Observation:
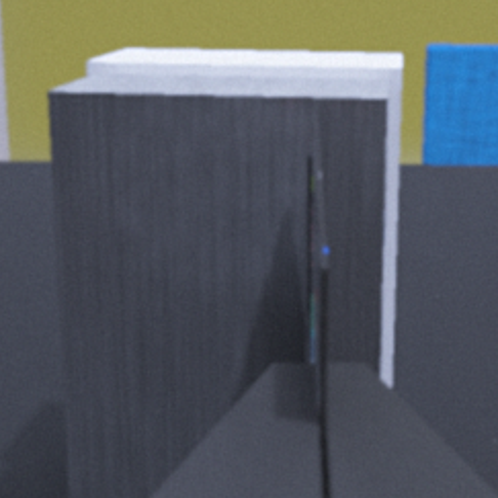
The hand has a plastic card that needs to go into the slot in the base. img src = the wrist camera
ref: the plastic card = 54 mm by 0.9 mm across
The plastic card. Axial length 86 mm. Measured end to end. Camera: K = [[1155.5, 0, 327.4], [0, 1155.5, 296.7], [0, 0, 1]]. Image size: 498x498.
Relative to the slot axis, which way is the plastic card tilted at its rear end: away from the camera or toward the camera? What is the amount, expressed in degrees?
3 degrees away
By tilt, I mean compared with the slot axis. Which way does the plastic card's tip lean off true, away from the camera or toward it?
Toward
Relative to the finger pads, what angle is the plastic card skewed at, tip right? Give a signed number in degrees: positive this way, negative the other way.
0
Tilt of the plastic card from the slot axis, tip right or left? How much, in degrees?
6 degrees left
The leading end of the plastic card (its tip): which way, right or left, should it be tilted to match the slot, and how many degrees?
Right, 6°
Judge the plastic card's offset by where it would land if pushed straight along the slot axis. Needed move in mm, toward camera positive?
-9.1 mm
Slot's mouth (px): (312, 296)
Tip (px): (313, 253)
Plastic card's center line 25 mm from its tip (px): (315, 298)
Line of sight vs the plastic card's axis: 19 degrees
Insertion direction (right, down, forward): [0.06, -0.28, 0.96]
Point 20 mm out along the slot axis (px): (304, 326)
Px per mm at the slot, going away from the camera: 4.8
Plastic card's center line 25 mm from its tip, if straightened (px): (303, 287)
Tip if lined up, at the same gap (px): (311, 299)
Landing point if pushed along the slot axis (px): (314, 250)
